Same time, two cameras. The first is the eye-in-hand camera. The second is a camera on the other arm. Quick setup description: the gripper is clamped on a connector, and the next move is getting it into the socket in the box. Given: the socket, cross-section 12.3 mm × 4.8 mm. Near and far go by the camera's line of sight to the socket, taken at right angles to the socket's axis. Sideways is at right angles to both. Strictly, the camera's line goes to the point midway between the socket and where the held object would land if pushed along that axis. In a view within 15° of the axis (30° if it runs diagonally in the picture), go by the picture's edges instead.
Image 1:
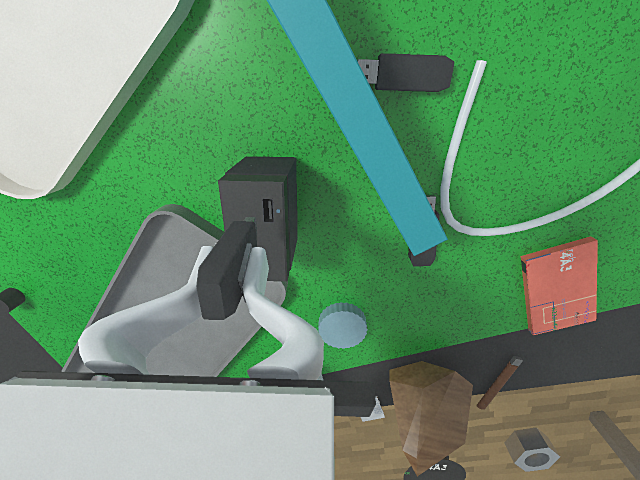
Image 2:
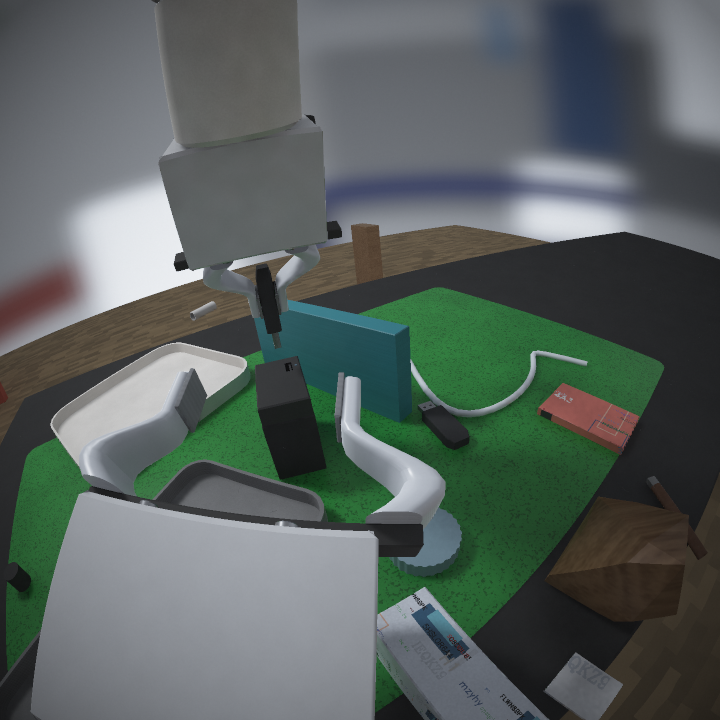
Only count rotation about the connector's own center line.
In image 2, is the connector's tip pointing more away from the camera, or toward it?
away
